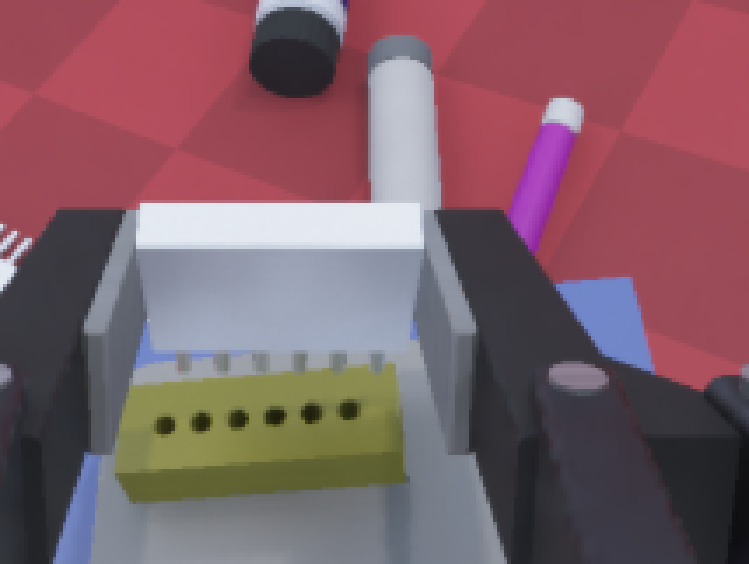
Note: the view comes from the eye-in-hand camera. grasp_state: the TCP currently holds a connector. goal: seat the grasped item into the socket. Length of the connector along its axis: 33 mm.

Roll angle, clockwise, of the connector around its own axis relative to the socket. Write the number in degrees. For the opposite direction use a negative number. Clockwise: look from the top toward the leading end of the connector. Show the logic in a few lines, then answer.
Across its leading end, its midline runs from [178, 366] to [381, 366]
Matched to the socket, that would run from [178, 367] to [381, 366]
So it's rolled about 0°
Answer: 0

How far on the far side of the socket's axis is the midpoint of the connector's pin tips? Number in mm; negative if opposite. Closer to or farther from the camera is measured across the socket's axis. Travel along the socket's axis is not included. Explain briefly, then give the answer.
Leading end at [279, 366], socket at [255, 417]
Gap along the axis ≈ 8.4 mm
Pushed straight in, it lands at [290, 398]
Its miss has a component of 6.0 px further from the camera
Scale that way ≈ 6.46 px/mm
Offset = 6.0 / 6.46 = 0.9 mm
Answer: 0.9

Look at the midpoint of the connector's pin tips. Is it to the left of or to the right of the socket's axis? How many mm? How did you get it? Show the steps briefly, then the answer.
Leading end at [279, 366], socket at [255, 417]
Gap along the axis ≈ 8.4 mm
Pushed straight in, it lands at [290, 398]
Its miss has a component of 38.8 px to the right
Scale that way ≈ 7.34 px/mm
Offset = 38.8 / 7.34 = 5.3 mm
Answer: right, 5.3 mm

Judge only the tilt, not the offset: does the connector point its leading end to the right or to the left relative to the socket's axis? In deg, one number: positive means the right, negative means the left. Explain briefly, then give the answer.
Leading end at [279, 366]
30 mm back along its center line: [279, 240]
If it were straight, that would be at [236, 231]
The difference has a component of 37.9 px to the right
At about 8.84 px/mm, that's 37.9 / 8.84 = 4.3 mm
Its top leans asin(4.3 / 30) = 8° that way, so its leading end points to the left
Answer: -8

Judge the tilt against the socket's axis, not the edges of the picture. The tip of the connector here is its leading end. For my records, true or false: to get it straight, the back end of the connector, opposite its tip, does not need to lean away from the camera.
False

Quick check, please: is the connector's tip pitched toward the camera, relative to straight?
No

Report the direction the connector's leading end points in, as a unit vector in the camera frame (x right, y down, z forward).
[0.00, 0.63, 0.78]

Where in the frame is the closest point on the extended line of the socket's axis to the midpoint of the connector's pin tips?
[244, 386]

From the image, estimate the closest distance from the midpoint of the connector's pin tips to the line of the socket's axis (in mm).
5.4 mm
